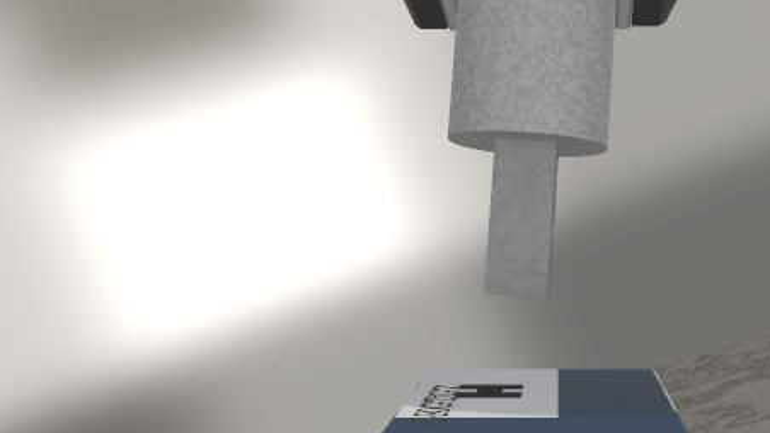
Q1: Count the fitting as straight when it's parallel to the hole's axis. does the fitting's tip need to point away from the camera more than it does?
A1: yes

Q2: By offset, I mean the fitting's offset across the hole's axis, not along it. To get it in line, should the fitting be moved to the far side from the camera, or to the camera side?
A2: To the far side from the camera, 2.3 mm.

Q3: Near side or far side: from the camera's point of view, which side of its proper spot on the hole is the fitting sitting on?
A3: Near side

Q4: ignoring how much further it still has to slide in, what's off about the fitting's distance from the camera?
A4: it's too close

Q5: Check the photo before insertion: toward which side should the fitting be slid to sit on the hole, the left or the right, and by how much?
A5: The left, 2.4 mm

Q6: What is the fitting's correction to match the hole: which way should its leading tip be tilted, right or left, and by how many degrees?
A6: Right, 4 degrees

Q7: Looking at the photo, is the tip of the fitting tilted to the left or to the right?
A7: To the left.

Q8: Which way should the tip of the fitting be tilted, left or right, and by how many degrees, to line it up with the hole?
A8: Right, 4 degrees
